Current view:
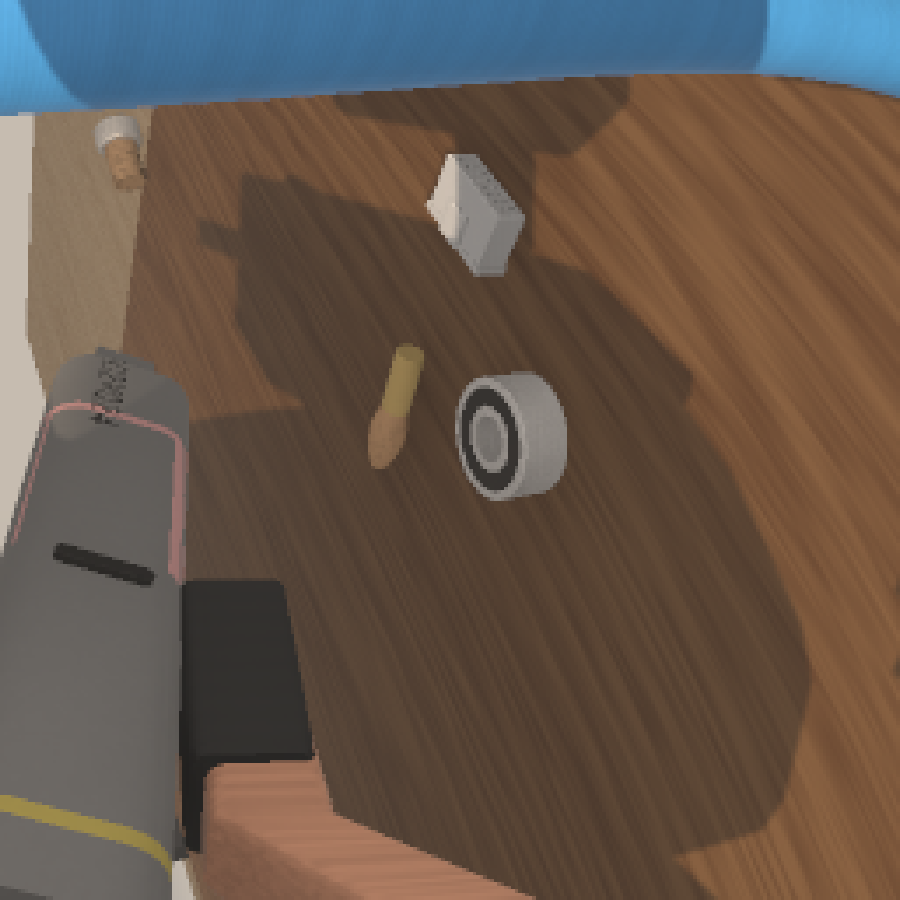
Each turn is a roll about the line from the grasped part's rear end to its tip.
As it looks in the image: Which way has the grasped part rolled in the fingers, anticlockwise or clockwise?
clockwise
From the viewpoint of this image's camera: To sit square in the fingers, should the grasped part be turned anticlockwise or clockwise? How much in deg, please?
18° anticlockwise
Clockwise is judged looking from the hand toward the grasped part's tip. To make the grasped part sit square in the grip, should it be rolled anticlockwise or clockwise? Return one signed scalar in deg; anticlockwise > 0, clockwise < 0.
18
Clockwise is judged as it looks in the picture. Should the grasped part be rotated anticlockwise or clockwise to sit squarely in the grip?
anticlockwise
